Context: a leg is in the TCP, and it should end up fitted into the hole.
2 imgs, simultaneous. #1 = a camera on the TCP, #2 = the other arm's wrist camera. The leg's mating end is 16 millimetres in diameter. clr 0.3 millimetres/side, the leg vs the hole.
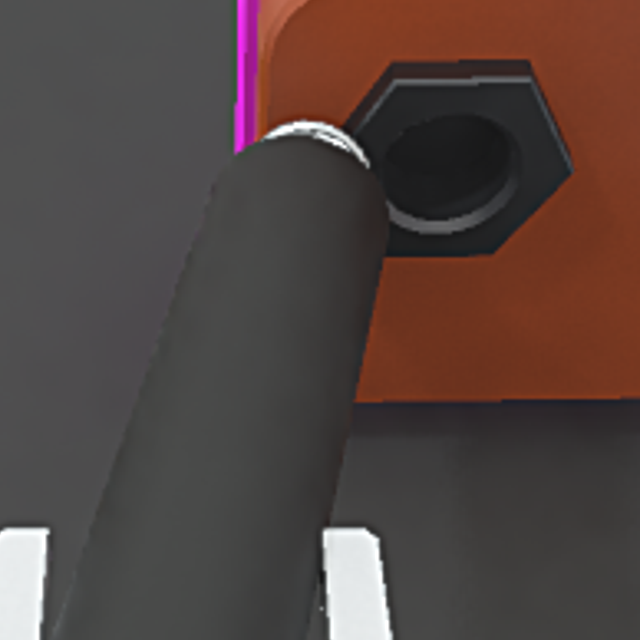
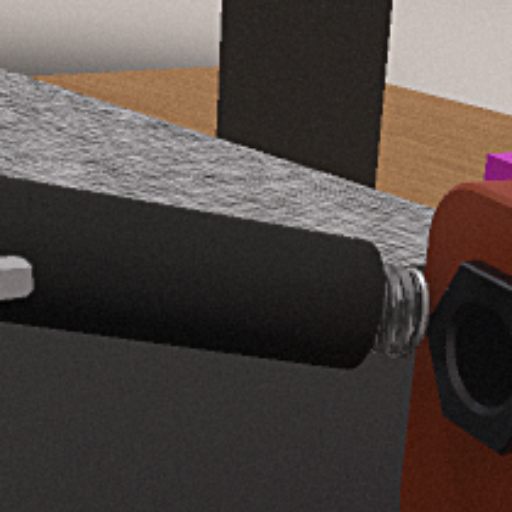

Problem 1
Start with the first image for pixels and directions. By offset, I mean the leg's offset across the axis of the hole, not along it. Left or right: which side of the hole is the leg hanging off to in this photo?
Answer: left
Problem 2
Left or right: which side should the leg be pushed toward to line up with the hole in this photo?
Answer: right
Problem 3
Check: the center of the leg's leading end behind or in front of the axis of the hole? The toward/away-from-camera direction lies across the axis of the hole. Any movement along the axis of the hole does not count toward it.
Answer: in front
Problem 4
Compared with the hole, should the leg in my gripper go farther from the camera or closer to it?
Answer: It should go farther from the camera.
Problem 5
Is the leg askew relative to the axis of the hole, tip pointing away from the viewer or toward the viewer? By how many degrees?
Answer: 13 deg away
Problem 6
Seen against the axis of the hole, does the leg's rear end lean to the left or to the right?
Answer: left
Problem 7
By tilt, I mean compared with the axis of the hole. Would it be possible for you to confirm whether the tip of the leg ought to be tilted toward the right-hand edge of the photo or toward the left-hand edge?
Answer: It ought to be tilted toward the left-hand edge.
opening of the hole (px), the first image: (446, 176)
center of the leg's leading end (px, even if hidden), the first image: (309, 178)
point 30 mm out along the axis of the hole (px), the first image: (474, 352)
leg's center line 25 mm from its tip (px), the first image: (278, 289)
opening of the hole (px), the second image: (479, 358)
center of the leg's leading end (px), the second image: (409, 313)
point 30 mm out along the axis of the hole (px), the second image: (318, 385)
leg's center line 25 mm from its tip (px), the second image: (272, 291)
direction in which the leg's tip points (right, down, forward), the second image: [0.86, 0.12, 0.49]
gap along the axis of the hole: 2.1 mm
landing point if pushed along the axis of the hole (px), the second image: (420, 312)
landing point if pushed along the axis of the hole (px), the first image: (308, 166)
